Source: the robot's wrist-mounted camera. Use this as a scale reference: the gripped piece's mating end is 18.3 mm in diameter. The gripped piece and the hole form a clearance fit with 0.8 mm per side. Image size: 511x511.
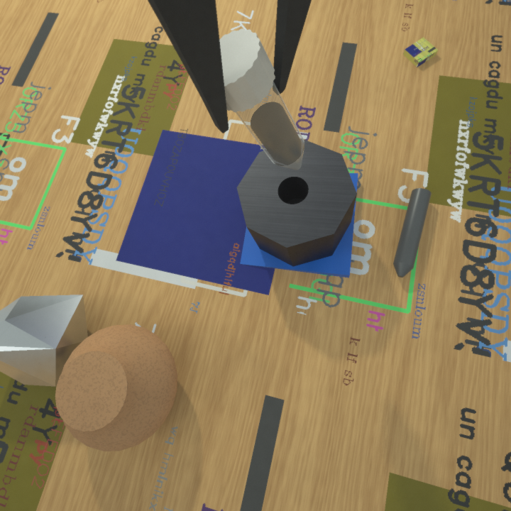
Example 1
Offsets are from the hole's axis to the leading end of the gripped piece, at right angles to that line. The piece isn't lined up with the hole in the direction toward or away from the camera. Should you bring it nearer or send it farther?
Farther
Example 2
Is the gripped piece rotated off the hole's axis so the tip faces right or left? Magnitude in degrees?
14° right
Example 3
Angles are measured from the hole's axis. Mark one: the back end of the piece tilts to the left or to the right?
left
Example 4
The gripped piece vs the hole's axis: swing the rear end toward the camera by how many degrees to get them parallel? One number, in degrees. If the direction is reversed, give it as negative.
2
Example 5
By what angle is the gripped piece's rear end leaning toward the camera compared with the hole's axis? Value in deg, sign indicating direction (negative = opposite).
-2
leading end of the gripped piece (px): [297, 166]
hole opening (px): [293, 190]
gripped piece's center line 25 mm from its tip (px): [279, 138]
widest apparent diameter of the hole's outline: 31 px
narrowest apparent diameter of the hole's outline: 27 px
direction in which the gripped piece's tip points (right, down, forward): [0.42, 0.27, 0.87]
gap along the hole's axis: 40 mm
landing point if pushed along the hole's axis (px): [301, 199]
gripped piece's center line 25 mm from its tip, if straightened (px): [292, 136]
